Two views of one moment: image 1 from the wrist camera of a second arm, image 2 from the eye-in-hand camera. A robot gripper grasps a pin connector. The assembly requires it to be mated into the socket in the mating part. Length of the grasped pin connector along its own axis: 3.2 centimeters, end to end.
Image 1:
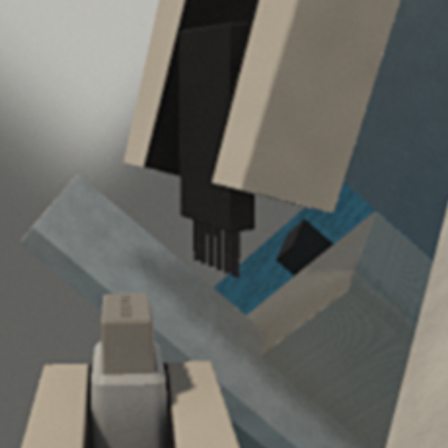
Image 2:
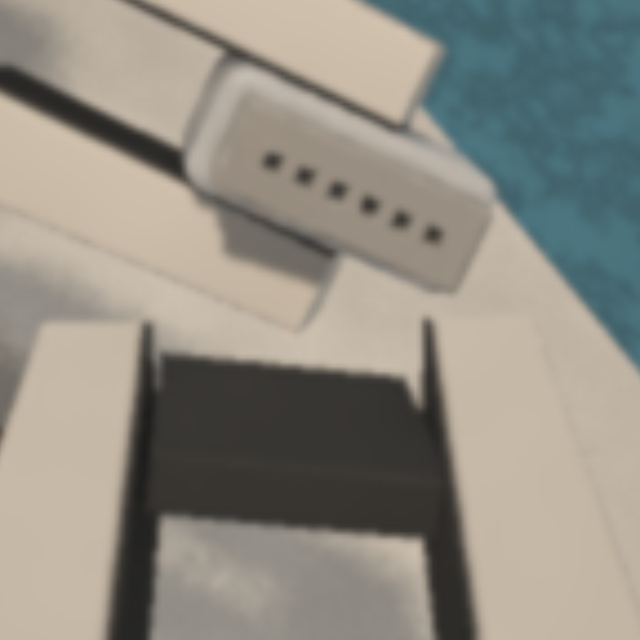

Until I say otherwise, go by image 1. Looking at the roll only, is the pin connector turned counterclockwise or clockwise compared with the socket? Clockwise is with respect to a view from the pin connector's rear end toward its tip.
counterclockwise
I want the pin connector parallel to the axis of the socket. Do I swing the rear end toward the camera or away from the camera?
away
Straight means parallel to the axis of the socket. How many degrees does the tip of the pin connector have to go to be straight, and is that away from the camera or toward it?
2°, toward the camera
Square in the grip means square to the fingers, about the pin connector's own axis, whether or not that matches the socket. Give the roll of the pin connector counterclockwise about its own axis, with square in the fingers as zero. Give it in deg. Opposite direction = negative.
-7
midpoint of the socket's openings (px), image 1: [126, 305]
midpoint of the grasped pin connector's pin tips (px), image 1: [215, 268]
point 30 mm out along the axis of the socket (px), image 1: [121, 83]
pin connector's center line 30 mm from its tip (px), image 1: [215, 41]
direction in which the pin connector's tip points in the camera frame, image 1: [0.02, 0.98, 0.22]
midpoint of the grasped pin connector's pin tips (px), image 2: [277, 368]
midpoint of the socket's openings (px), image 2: [353, 199]
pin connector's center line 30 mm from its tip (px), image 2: [295, 489]
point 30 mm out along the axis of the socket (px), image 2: [409, 285]
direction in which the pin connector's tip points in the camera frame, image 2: [-0.04, -0.14, 0.99]
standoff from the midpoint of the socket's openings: 5 mm
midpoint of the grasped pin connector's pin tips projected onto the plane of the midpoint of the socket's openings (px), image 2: [272, 351]
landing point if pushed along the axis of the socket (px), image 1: [215, 304]
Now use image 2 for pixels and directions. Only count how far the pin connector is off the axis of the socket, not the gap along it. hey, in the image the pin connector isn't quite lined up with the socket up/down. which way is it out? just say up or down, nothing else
down
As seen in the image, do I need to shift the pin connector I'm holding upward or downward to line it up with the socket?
upward
